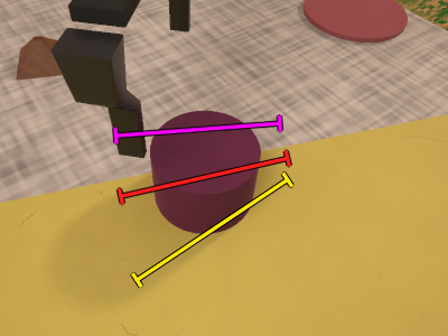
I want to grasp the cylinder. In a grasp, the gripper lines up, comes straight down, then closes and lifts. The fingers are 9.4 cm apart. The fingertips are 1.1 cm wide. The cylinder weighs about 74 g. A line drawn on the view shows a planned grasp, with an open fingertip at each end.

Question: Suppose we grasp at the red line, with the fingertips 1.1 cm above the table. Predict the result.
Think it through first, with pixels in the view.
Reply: Open fingertips: (120, 196) and (287, 158)
Way in: clear.
The fingers overlap it by 2.4 cm from their tips.
Width at the pads: 5.4 cm
Once gripped, the pads press on it head-on.
Weight: about 74 g
Center of mass: (204, 170), 0.1 cm horizontally from the middle of where it's gripped
The pads can hold that.
Answer: It's held firmly, and lifts cleanly.
